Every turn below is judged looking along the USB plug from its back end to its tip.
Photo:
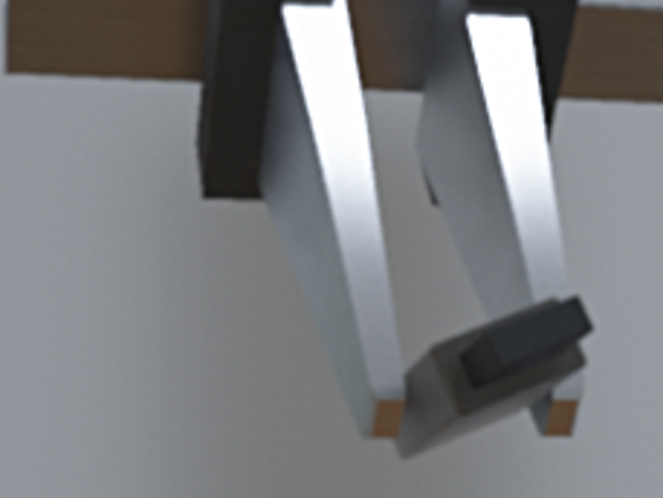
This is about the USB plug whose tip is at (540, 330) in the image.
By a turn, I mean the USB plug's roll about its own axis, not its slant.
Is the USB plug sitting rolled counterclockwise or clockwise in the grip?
Clockwise

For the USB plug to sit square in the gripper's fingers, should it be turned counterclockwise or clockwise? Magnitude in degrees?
Counterclockwise, 22°
